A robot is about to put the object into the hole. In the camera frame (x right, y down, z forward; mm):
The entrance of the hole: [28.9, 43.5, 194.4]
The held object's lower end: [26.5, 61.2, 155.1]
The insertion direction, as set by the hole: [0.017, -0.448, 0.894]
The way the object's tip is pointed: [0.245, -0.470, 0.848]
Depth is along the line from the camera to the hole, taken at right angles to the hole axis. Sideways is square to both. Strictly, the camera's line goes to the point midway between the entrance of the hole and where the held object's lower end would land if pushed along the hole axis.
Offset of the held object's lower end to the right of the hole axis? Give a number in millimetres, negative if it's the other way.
-1

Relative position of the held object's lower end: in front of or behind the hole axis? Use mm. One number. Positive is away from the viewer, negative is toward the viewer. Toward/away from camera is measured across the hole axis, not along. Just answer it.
-2

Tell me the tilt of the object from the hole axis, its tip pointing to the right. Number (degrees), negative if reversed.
13
